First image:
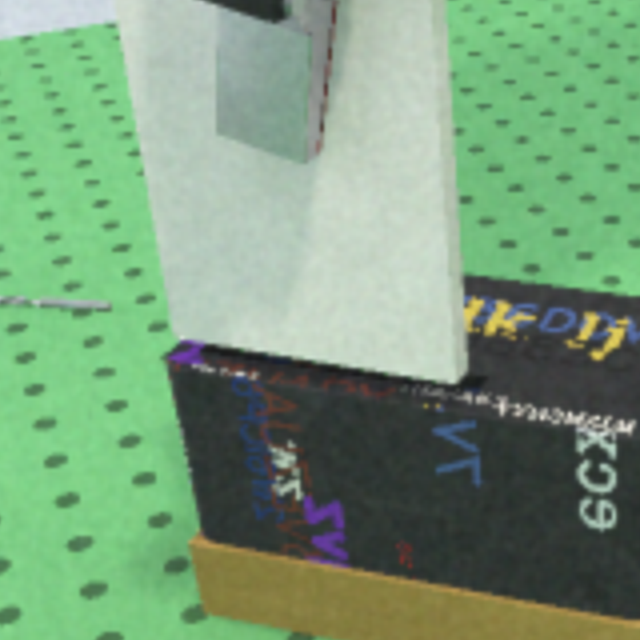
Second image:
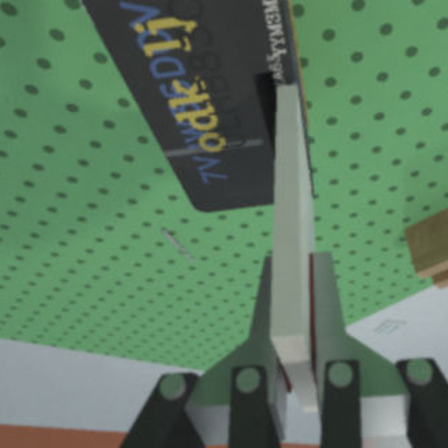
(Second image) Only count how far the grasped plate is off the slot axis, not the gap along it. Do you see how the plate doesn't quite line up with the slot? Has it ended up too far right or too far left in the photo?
It's ended up too far right.
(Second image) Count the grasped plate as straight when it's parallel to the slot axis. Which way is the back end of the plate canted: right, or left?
It's canted left.
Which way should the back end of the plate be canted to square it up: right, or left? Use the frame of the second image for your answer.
It should be canted right.
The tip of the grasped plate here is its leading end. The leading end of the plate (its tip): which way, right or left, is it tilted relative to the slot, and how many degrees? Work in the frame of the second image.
Right, 2°
